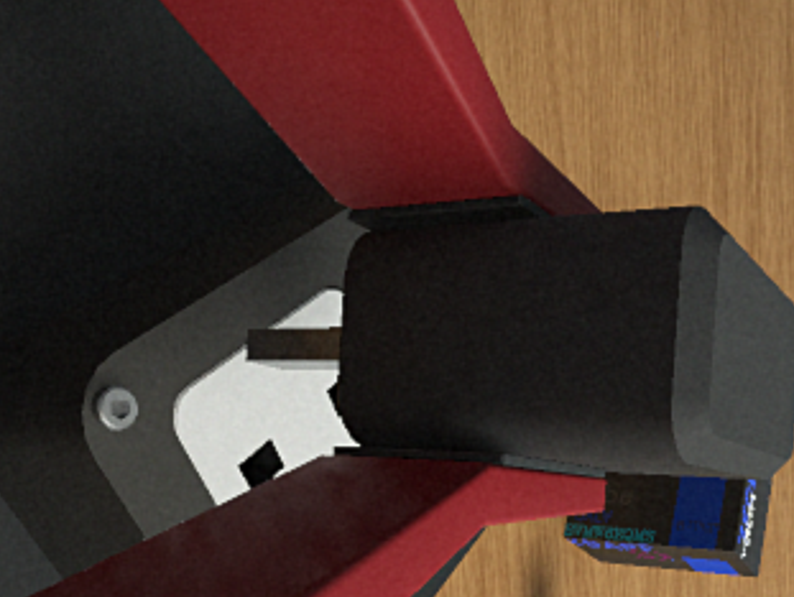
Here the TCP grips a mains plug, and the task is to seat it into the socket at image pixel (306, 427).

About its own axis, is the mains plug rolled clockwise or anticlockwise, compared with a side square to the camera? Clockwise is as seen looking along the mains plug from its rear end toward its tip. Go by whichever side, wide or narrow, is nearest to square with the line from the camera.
clockwise
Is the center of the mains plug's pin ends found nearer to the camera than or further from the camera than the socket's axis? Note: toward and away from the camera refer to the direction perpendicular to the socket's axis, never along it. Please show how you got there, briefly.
Tip at [324, 364], socket at [306, 427]
Gap along the axis ≈ 15.8 mm
Pushed straight in, it lands at [239, 365]
Its miss has a component of 64.4 px nearer to the camera
Scale that way ≈ 4.96 px/mm
Offset = 64.4 / 4.96 = 13.0 mm
Answer: nearer
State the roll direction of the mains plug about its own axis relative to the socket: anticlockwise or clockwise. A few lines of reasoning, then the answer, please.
Across its tip, its midline runs from [323, 379] to [324, 350]
Matched to the socket, that would run from [329, 377] to [318, 351]
So it's rolled about 38° clockwise
Answer: clockwise
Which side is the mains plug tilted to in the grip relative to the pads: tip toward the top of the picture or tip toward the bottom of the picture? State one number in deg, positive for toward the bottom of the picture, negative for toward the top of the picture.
0
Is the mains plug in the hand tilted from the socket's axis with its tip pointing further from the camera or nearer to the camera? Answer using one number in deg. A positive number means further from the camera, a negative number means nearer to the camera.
0
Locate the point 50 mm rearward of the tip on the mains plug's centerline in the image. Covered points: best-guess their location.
[659, 363]
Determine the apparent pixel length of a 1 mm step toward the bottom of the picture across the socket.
6.2
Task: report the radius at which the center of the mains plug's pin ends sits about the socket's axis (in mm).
16.0 mm
